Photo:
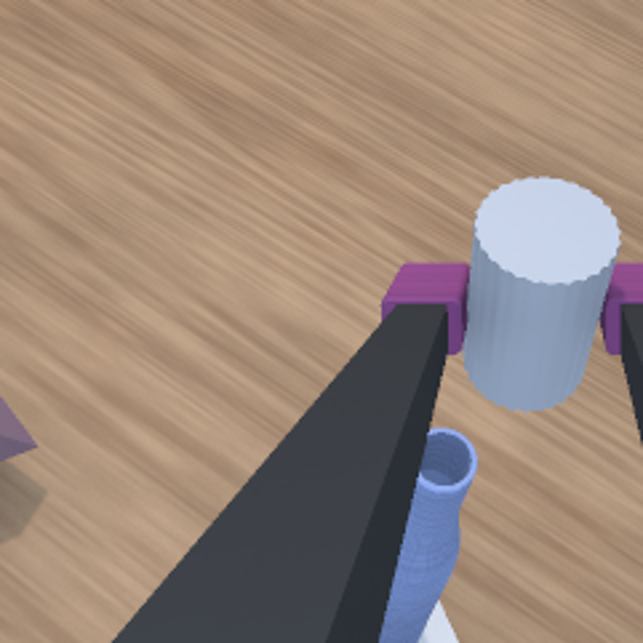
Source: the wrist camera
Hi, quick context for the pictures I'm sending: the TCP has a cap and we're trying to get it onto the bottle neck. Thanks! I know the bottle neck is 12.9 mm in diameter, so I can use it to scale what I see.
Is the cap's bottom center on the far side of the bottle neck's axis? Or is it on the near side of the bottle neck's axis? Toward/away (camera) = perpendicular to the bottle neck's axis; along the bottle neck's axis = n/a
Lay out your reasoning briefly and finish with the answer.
Bottom at [524, 358], bottle neck at [443, 458]
Gap along the axis ≈ 34.7 mm
Pushed straight on, it lands at [478, 460]
Its miss has a component of 11.6 px to the far side
Scale that way ≈ 4.93 px/mm
Offset = 11.6 / 4.93 = 2.4 mm
Final answer: far side
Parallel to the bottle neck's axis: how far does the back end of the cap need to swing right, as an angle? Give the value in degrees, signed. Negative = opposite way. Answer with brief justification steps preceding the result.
Bottom at [524, 358]
20 mm back along its center line: [538, 276]
If it were straight, that would be at [558, 278]
The difference has a component of 19.4 px left
At about 7.22 px/mm, that's 19.4 / 7.22 = 2.7 mm
Its back end leans asin(2.7 / 20) = 8° that way, so its bottom points right
Final answer: +8
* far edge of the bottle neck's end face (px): [455, 430]
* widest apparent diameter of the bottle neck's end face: 70 px
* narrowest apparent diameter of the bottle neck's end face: 64 px
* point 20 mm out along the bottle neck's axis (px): [464, 403]
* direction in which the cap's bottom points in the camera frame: [-0.10, 0.69, 0.72]
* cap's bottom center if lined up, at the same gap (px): [482, 354]
